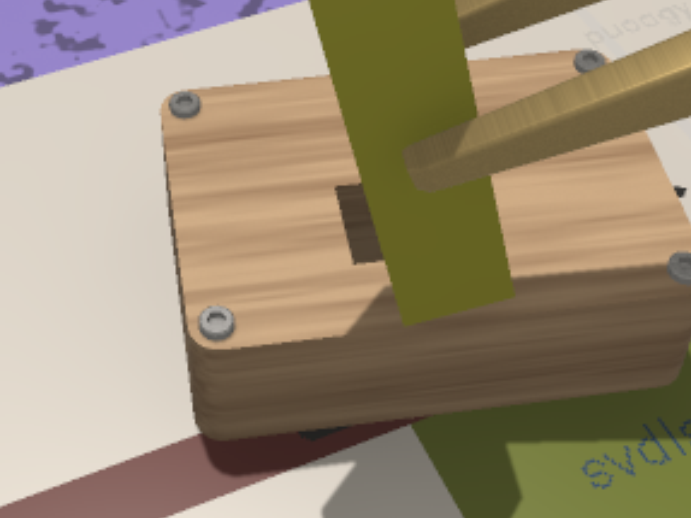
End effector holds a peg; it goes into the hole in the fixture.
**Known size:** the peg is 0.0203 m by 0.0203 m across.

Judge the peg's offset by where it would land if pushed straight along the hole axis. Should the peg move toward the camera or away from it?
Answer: away
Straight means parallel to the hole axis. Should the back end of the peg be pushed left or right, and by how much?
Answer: Right, 14.2°
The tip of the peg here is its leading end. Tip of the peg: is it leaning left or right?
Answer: Right.
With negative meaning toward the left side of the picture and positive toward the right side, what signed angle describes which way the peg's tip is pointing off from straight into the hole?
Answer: +14.2°
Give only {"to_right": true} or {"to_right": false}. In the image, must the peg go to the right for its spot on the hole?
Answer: {"to_right": false}
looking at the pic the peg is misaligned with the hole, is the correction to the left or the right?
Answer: to the left
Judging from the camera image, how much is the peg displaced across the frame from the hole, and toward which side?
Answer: 11.2 mm toward the right
